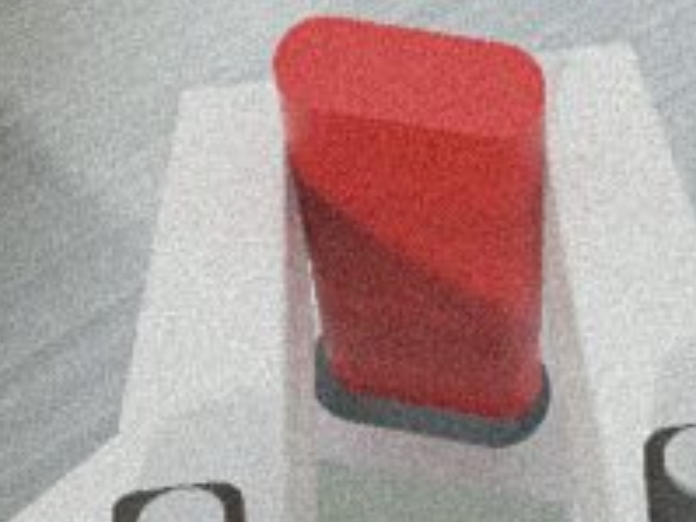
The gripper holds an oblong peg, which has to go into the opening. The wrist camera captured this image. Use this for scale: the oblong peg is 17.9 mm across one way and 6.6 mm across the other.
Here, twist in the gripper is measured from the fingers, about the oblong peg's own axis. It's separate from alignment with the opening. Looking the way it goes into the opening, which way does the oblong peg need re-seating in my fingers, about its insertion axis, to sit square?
Counterclockwise
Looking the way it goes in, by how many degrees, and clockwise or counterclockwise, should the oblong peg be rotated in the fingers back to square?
It should be rotated 16° counterclockwise back to square.
